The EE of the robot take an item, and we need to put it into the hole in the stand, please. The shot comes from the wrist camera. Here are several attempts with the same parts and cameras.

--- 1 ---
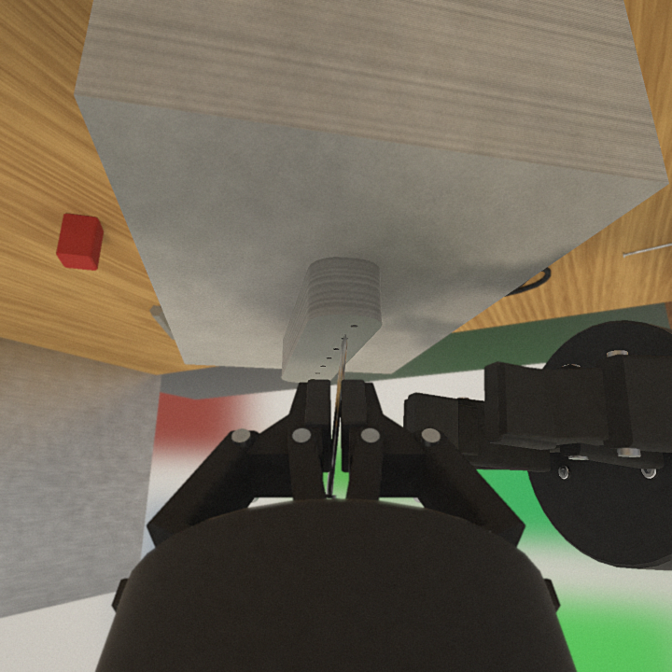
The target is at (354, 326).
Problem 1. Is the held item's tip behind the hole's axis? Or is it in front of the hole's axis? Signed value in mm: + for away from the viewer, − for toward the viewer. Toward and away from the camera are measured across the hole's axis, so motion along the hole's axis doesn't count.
0.1

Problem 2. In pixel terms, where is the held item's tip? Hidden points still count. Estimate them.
(345, 334)

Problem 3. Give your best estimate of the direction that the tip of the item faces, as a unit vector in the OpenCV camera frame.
[0.10, -0.95, 0.29]

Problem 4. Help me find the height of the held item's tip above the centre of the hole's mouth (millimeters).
2.6 mm

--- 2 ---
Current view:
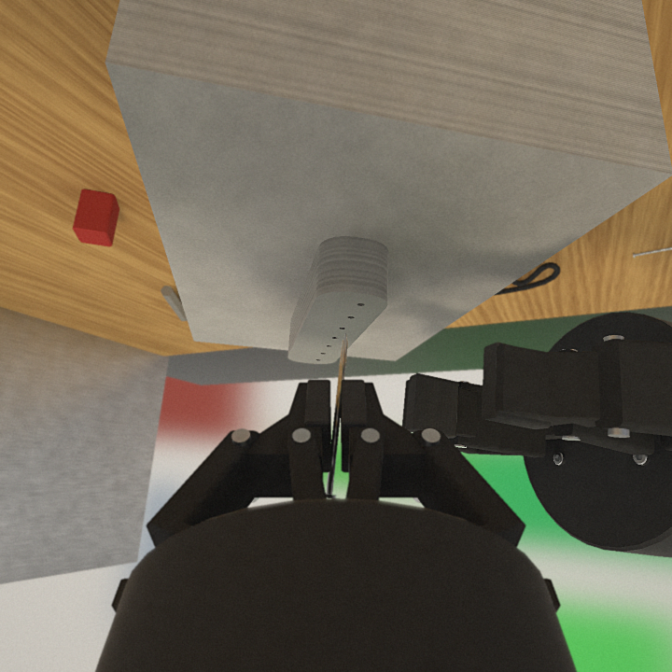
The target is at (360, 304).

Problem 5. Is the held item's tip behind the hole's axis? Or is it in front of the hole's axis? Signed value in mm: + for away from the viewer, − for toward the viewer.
-3.0

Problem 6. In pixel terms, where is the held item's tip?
(345, 333)

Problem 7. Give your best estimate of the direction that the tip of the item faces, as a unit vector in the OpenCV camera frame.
[0.10, -0.96, 0.27]

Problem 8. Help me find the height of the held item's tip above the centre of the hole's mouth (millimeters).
11.1 mm

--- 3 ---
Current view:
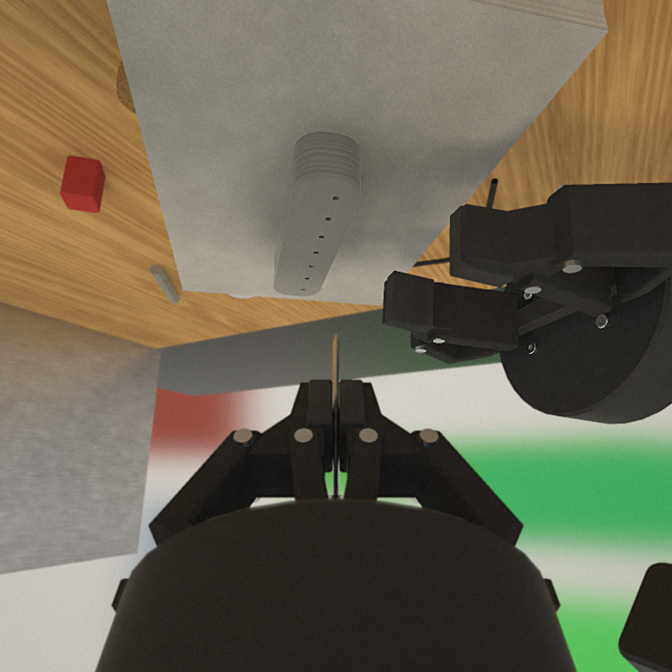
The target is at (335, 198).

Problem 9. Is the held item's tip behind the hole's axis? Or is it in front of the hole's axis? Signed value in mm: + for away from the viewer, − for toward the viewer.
0.0

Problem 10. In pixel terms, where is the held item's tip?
(335, 333)

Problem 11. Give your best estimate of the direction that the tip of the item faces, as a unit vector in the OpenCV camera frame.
[0.00, -0.95, 0.30]

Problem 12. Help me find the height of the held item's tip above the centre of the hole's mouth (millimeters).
50.0 mm

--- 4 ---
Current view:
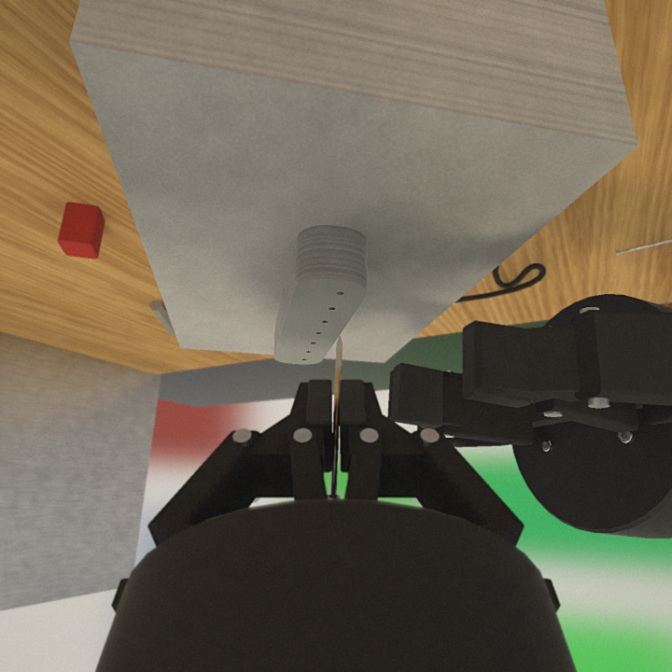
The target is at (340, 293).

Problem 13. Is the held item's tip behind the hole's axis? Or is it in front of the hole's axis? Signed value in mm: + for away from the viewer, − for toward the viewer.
0.9

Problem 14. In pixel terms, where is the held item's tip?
(339, 335)

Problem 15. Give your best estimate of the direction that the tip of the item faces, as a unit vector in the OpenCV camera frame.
[0.04, -0.93, 0.36]

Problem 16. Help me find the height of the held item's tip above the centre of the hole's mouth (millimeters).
14.4 mm

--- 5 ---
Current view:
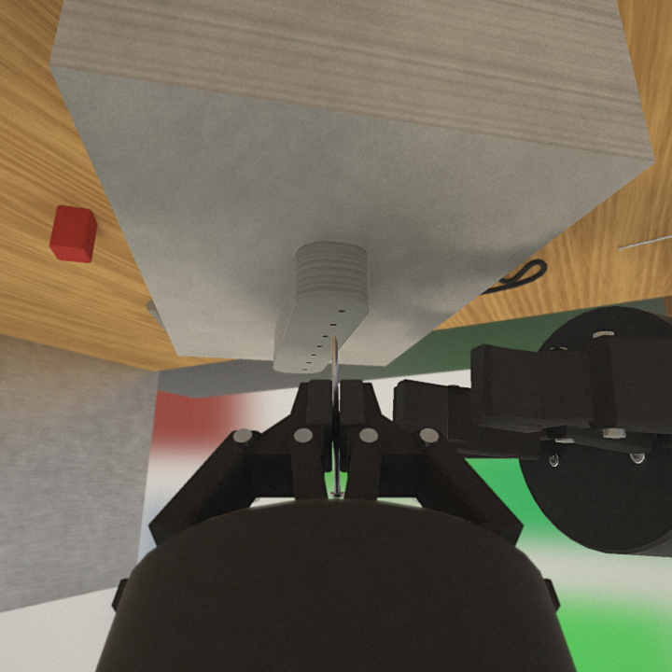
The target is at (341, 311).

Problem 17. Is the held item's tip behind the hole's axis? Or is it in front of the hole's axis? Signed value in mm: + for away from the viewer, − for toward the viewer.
-1.3

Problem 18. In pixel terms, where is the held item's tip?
(334, 330)

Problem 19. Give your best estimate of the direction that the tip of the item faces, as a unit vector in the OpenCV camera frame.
[-0.02, -0.99, 0.13]

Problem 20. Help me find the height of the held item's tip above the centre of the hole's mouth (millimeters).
7.0 mm

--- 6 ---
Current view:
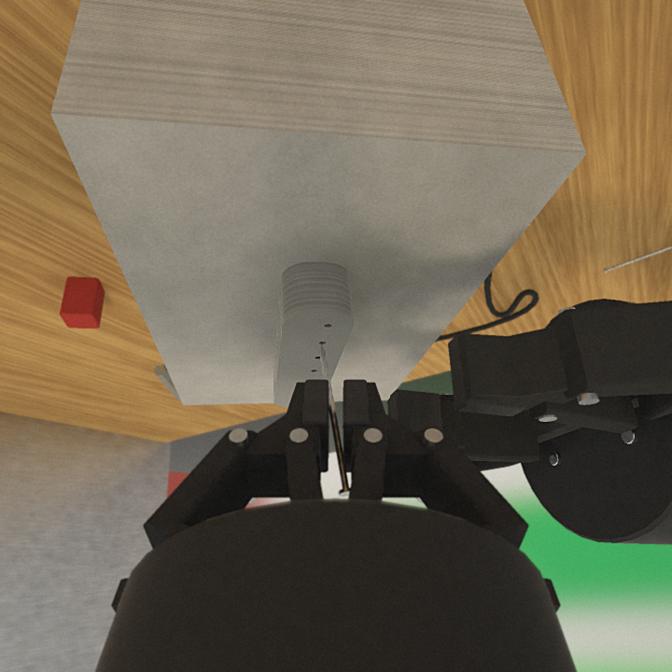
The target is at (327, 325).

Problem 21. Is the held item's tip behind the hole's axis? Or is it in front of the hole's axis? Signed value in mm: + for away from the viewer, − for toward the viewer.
0.0

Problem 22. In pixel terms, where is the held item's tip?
(320, 344)

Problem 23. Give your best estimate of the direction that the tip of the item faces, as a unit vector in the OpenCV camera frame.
[-0.16, -0.81, 0.57]

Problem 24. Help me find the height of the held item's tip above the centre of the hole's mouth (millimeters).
6.8 mm

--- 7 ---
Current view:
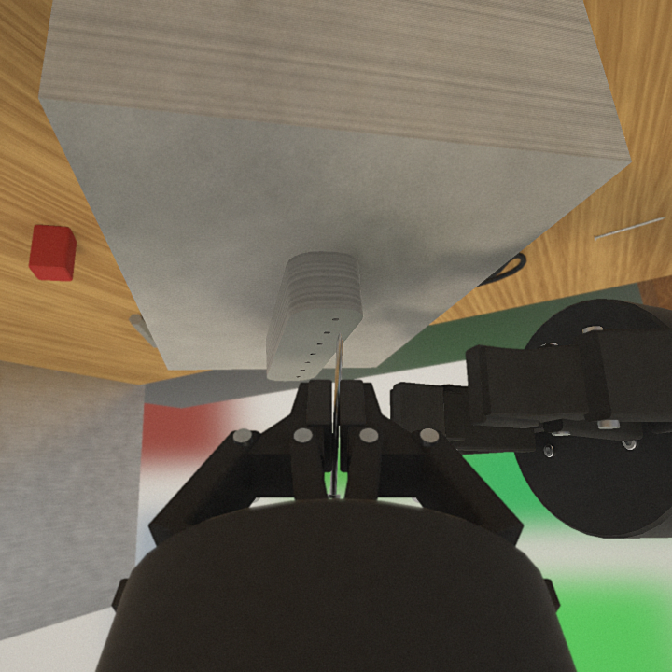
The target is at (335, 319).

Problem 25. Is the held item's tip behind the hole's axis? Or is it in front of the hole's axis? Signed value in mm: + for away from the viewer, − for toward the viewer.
-1.6

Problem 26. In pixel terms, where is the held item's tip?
(340, 332)

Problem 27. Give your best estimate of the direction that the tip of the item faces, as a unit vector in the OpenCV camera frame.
[0.04, -0.97, 0.23]

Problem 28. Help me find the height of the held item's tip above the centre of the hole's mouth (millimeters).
5.0 mm

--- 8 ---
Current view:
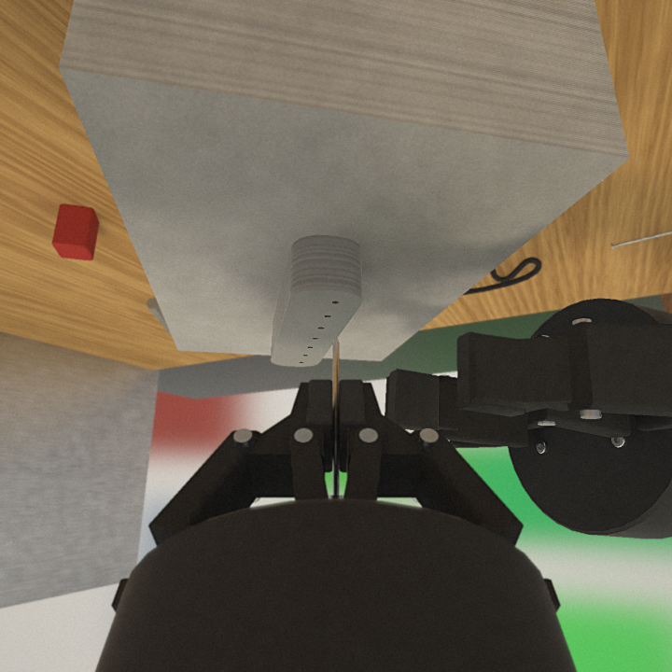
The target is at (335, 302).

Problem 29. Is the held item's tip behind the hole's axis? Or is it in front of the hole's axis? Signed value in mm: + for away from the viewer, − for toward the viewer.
-2.5

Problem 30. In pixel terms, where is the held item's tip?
(335, 333)

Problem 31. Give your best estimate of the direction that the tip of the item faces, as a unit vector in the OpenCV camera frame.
[0.00, -0.95, 0.30]

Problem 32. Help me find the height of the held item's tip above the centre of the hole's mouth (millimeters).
11.7 mm
